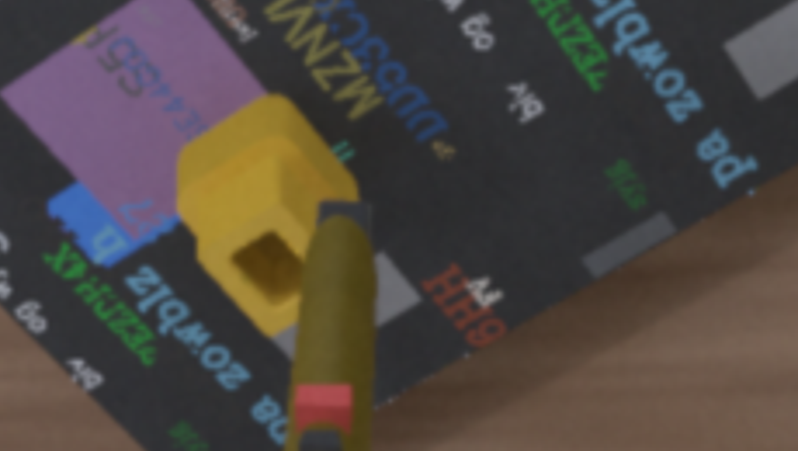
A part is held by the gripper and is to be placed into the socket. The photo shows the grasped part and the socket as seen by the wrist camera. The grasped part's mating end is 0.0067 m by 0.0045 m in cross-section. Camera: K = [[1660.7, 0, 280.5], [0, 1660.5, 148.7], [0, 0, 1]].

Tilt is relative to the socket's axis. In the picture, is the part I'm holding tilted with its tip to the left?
No

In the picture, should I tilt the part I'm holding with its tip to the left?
Yes

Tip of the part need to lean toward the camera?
No

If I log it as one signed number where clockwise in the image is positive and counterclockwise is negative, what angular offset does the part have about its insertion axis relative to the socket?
34°

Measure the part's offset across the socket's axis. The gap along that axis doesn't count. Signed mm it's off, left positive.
-6.8 mm

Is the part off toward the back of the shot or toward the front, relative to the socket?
Toward the front
